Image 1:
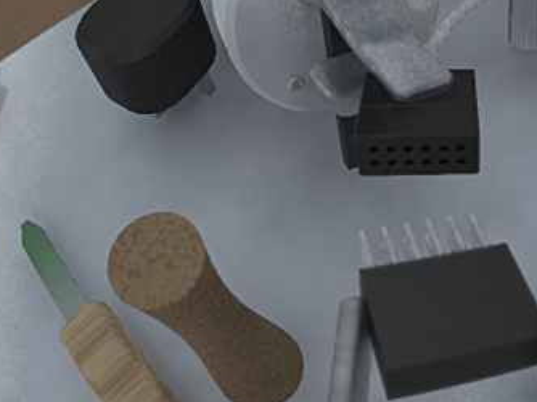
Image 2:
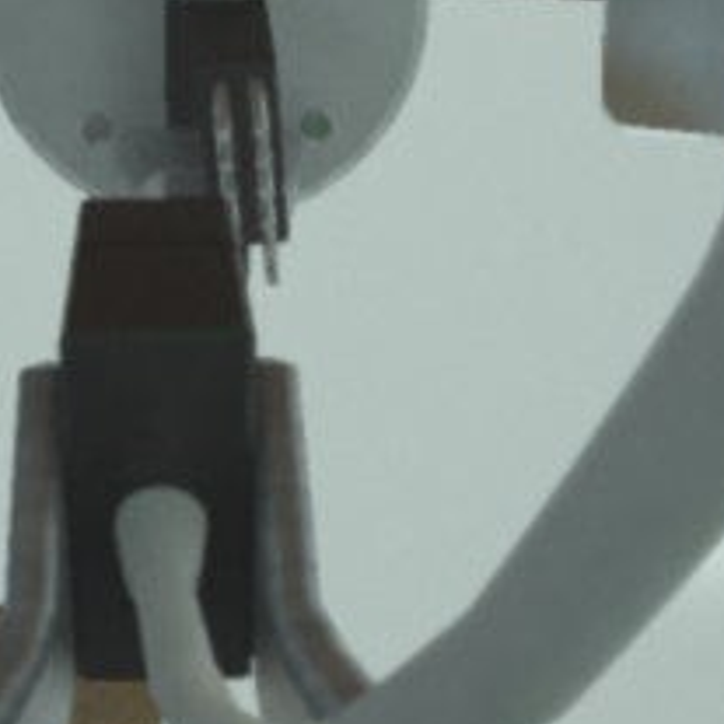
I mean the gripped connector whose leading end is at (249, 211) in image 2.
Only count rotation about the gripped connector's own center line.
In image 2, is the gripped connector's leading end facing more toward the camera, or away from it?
toward
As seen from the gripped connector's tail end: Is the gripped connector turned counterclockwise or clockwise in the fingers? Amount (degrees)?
clockwise, 5 degrees
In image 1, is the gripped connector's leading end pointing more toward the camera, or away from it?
away
